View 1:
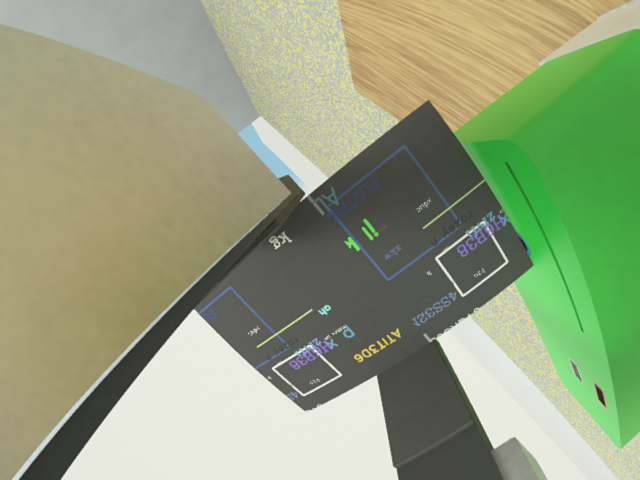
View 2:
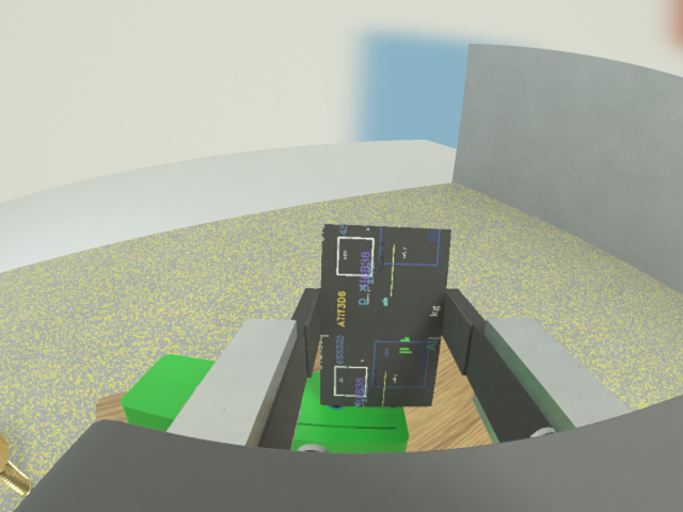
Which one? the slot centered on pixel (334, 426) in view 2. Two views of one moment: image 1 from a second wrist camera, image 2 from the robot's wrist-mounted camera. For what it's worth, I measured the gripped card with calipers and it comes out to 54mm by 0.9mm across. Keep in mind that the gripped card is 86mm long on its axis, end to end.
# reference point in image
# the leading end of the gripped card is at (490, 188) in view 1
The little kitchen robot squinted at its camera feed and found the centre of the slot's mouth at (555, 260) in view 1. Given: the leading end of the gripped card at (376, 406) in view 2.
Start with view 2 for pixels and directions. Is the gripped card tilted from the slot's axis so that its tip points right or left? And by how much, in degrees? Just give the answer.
Right, 1.4°
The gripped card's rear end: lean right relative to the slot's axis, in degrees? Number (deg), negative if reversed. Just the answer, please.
-1.4
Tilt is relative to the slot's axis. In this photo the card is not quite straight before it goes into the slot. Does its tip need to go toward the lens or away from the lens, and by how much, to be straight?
Away from the lens, 4.1°
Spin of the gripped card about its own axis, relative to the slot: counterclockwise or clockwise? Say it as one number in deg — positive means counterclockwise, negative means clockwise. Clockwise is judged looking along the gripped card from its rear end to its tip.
-0.7
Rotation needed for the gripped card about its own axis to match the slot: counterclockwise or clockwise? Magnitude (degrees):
Counterclockwise, 0.7°
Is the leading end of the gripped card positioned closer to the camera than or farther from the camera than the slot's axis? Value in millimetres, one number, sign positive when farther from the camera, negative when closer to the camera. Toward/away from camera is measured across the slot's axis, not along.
16
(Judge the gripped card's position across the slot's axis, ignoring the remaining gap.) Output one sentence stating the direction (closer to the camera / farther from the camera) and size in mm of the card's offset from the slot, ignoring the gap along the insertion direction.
The card is 16 mm farther from the camera.
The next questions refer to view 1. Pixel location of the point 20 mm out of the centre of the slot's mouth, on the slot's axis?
(493, 314)
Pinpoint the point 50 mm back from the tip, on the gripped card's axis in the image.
(337, 303)
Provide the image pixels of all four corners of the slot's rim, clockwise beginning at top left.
(506, 165), (509, 165), (583, 331), (580, 328)
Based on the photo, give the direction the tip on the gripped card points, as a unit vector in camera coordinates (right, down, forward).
[0.77, -0.60, -0.22]
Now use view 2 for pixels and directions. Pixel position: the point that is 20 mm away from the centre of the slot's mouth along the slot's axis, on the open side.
(336, 391)
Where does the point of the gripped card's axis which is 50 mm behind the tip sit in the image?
(383, 310)
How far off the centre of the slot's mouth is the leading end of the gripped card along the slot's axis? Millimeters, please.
1 mm
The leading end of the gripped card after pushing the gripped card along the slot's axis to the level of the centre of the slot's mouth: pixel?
(376, 407)
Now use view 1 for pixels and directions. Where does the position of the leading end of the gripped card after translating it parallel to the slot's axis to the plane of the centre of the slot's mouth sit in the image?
(492, 186)
